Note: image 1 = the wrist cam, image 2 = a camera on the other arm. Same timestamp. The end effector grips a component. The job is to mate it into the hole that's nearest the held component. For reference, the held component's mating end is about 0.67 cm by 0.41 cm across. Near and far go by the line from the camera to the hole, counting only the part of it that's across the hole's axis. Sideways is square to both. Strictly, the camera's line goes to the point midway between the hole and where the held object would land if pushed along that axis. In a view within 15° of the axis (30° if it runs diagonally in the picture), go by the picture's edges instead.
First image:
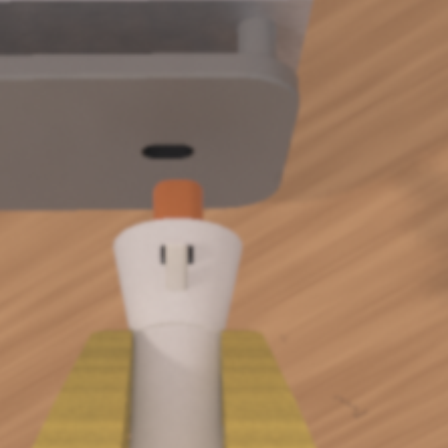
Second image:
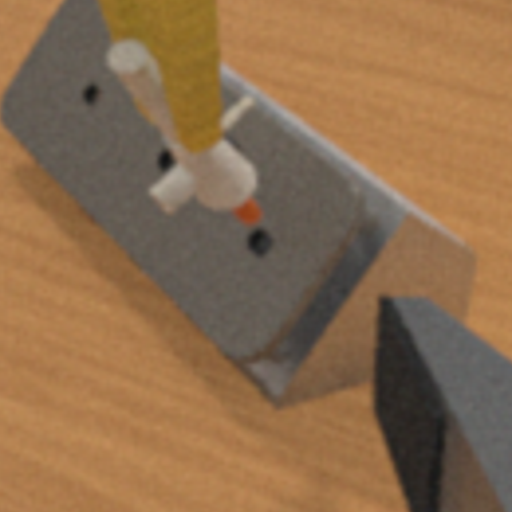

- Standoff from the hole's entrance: 8 mm
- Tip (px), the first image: (178, 190)
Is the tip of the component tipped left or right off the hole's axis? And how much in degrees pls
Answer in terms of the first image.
Right, 1 degree
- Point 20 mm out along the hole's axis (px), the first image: (169, 287)
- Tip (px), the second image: (248, 214)
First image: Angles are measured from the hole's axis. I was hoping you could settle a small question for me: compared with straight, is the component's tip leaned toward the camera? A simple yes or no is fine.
No
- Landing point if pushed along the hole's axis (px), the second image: (275, 228)
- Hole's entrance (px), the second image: (259, 242)
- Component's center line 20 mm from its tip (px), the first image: (177, 310)
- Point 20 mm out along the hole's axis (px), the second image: (188, 205)
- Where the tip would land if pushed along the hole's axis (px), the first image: (177, 138)
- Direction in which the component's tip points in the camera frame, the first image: [0.00, -0.83, 0.55]
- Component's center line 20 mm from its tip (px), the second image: (197, 146)
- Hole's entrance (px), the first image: (167, 152)
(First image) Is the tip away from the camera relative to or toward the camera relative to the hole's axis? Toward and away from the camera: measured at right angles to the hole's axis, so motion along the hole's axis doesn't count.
Toward
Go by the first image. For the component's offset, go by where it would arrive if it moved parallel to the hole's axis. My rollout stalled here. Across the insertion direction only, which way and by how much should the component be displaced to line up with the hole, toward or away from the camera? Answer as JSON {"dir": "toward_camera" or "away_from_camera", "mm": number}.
{"dir": "away_from_camera", "mm": 4}
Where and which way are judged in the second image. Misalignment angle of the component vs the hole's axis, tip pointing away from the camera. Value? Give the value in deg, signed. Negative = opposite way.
2
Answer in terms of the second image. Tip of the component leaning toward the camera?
No
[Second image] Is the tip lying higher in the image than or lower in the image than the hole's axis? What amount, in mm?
Higher, 4 mm
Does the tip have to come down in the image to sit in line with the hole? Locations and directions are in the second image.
Yes
